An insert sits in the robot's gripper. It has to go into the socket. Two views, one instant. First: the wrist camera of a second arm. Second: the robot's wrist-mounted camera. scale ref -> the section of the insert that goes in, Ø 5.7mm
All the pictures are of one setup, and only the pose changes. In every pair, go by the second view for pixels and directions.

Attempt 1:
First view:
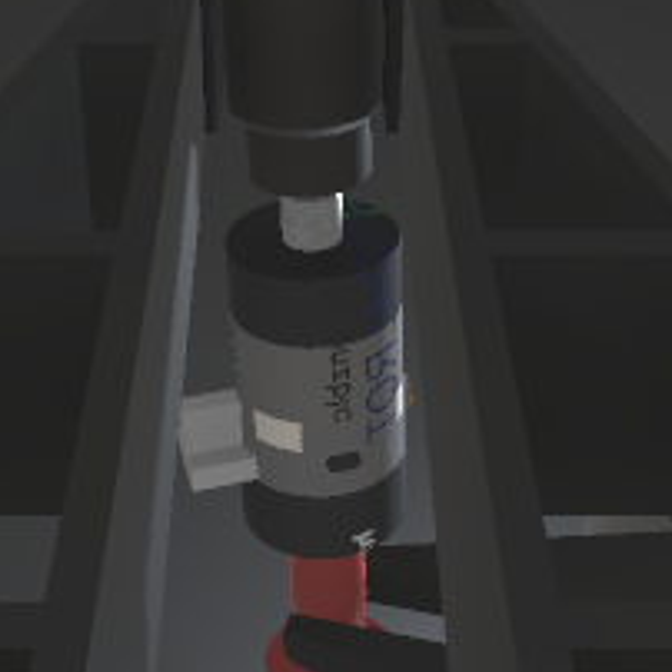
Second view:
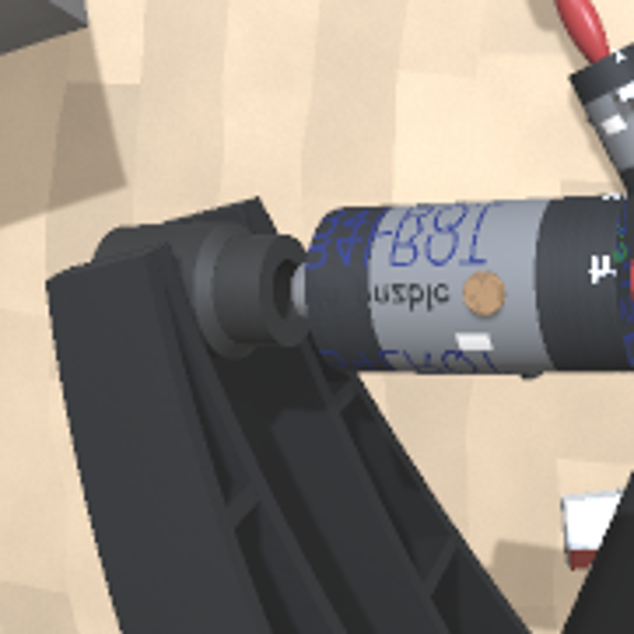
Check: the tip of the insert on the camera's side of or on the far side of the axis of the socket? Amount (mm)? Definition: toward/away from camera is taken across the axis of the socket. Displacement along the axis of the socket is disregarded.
0.0 mm
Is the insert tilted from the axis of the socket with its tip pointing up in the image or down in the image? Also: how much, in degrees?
0°
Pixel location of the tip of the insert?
(305, 290)

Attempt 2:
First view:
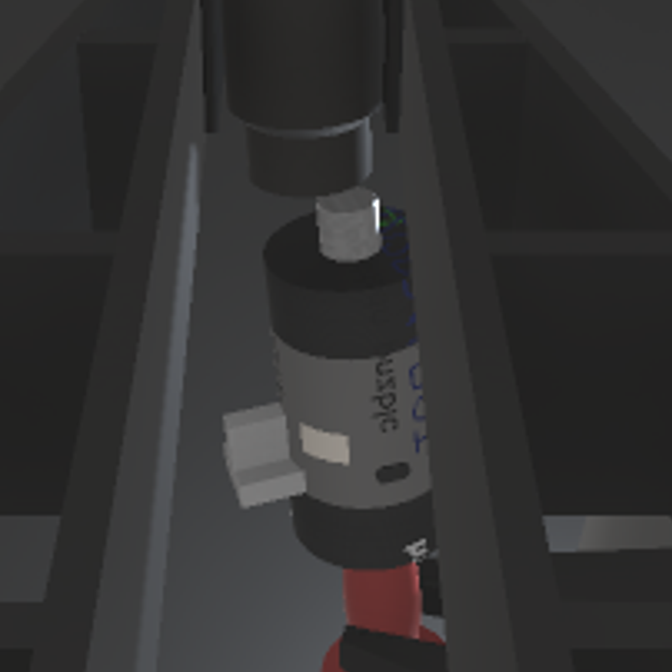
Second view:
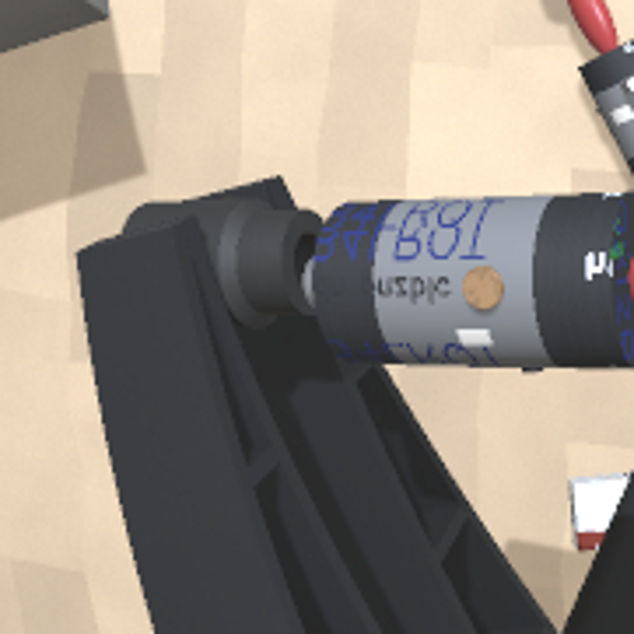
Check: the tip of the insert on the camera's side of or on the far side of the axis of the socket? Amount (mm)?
2.9 mm to the camera's side
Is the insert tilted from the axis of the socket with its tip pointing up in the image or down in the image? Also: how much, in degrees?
1° up
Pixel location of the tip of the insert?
(317, 282)

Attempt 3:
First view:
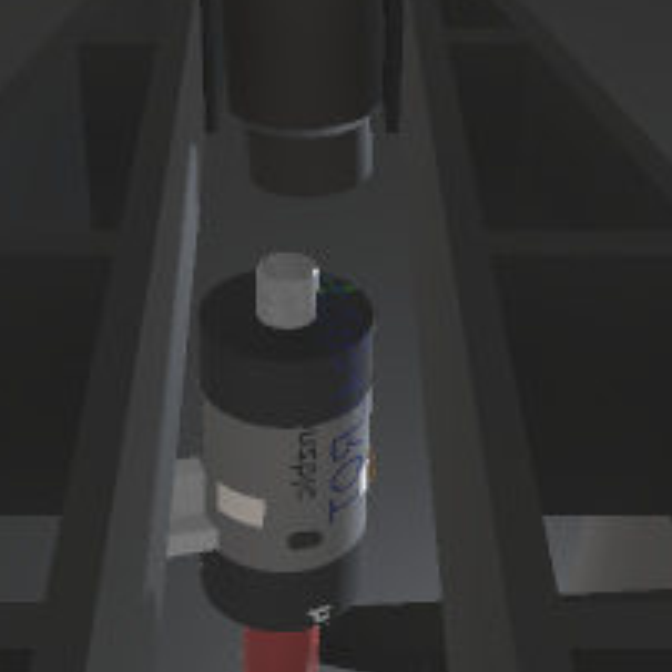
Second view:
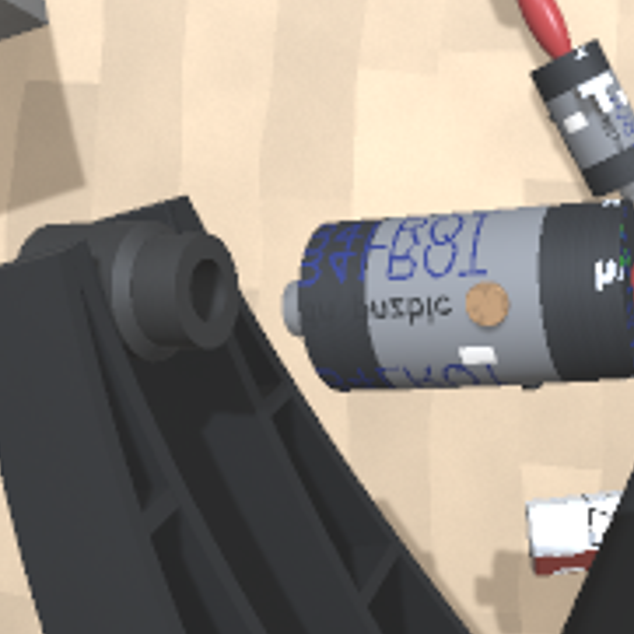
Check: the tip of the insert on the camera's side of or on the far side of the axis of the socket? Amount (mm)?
3.2 mm to the far side
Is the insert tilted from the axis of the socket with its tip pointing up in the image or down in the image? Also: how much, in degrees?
2° down
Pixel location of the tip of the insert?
(294, 308)

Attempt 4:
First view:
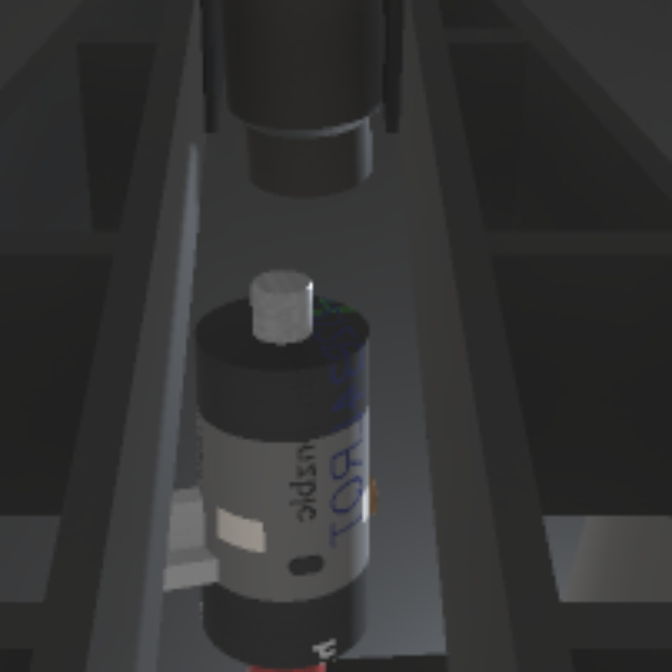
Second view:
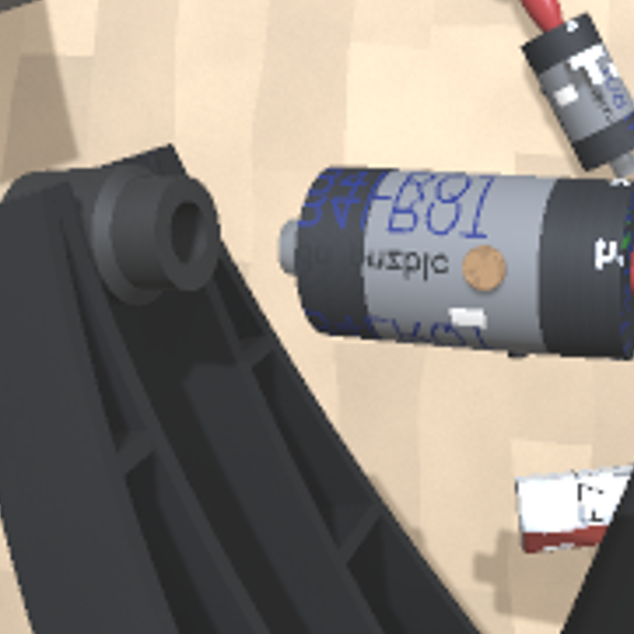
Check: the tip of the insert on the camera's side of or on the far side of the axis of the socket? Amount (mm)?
3.6 mm to the far side
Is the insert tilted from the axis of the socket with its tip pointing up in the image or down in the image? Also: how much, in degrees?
6° up
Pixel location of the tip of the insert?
(290, 246)
